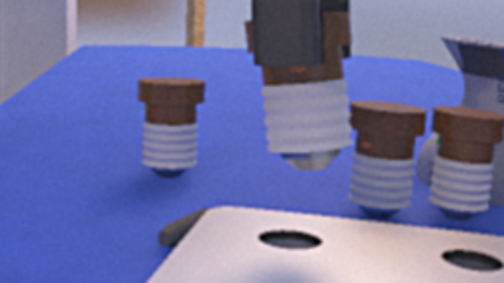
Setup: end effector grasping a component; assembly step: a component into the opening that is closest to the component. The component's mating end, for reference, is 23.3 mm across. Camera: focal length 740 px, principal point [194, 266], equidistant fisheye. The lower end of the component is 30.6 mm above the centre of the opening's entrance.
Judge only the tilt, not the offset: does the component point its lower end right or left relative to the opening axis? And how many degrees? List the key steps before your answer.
Lower end at [311, 167]
30 mm back along its center line: [304, 90]
If it were straight, that would be at [317, 91]
The difference has a component of 12.8 px left
At about 2.63 px/mm, that's 12.8 / 2.63 = 4.9 mm
Its upper end leans asin(4.9 / 30) = 9° that way, so its lower end points right
=> Right, 9°
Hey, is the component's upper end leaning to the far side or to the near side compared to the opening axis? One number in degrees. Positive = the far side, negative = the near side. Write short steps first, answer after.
If it were straight, the component would be seen about 78° from end-on
It's seen about 80° from end-on
Its upper end leans 80 - 78 = 2° to the far side, so its lower end points to the near side
=> +2
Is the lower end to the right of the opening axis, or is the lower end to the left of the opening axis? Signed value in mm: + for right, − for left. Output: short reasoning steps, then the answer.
Lower end at [311, 167], opening at [290, 239]
Gap along the axis ≈ 30.6 mm
Pushed straight in, it lands at [305, 242]
Its miss has a component of 15.6 px right
Scale that way ≈ 2.49 px/mm
Offset = 15.6 / 2.49 = 6.3 mm
=> +6.3
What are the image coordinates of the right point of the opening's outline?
[323, 242]
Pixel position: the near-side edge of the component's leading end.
[311, 170]
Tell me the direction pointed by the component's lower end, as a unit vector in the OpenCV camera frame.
[0.12, 0.95, 0.28]
